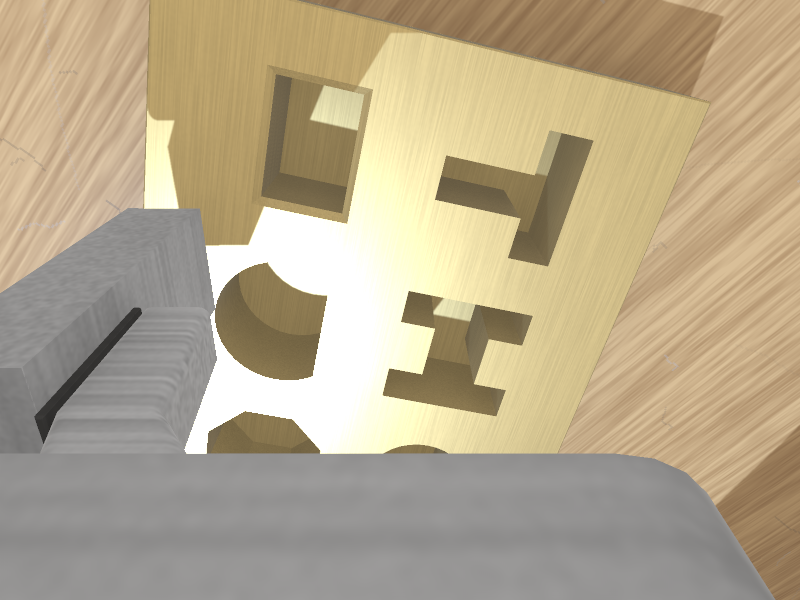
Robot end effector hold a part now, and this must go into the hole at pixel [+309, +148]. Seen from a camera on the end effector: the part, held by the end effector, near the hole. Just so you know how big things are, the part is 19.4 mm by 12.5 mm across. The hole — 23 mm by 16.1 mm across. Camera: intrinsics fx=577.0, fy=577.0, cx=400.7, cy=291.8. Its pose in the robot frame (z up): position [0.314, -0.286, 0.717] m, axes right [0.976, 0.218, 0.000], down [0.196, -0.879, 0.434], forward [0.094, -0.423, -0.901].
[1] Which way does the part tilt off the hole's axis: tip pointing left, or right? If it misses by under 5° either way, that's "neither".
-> neither
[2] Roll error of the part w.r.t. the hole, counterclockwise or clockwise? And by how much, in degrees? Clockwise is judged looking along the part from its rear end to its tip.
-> Counterclockwise, 13°
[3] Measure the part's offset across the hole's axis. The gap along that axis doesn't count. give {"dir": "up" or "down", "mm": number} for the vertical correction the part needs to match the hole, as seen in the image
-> {"dir": "up", "mm": 17.2}
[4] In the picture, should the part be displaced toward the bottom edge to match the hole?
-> No
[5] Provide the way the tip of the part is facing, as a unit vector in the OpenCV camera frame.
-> [0.02, -0.43, 0.90]
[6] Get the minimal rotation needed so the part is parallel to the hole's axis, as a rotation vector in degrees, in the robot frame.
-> [0, 1, 0]
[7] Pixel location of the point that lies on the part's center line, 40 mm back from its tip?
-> (45, 390)
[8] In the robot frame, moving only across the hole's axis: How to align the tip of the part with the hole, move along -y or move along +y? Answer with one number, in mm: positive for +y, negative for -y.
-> 22.0
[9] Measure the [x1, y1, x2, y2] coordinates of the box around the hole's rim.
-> [259, 74, 363, 215]
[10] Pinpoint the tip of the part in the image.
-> (173, 260)
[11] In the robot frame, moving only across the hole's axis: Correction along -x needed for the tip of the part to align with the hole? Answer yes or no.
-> No
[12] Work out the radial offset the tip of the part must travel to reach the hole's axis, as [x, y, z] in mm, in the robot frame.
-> [19.5, 22.0, 0.0]
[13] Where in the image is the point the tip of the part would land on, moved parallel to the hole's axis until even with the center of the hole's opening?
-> (195, 236)
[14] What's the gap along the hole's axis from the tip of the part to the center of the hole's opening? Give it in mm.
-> Unclear when looking along the axis: about 3 to 15 mm. A side view would help.
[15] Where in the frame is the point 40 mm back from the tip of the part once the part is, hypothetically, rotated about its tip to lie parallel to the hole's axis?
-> (51, 391)
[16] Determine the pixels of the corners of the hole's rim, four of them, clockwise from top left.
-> (274, 74), (363, 95), (341, 215), (259, 198)
